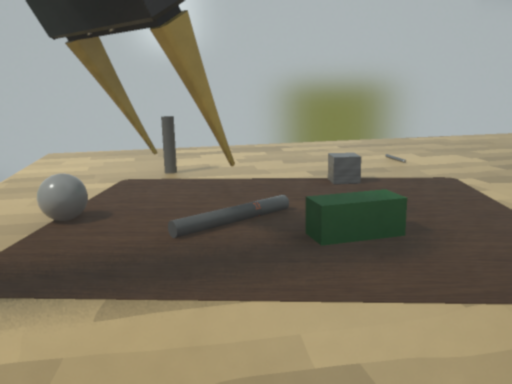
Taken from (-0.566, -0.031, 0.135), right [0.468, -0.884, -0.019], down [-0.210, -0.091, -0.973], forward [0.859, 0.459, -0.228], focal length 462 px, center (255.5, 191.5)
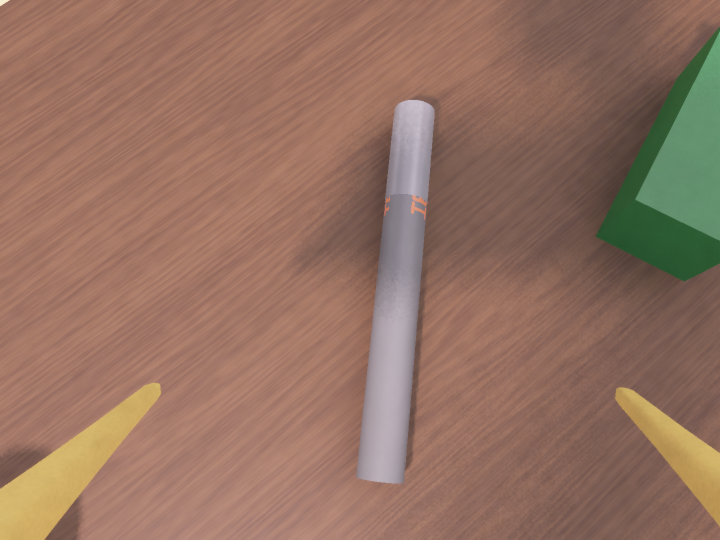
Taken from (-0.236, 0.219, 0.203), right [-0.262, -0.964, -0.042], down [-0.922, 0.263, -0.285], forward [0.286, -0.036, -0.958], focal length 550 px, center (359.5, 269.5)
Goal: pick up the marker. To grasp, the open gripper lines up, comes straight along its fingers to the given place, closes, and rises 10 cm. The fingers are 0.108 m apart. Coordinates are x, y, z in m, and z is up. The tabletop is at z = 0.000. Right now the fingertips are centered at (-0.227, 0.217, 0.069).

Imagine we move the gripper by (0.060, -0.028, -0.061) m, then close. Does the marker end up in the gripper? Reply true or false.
true
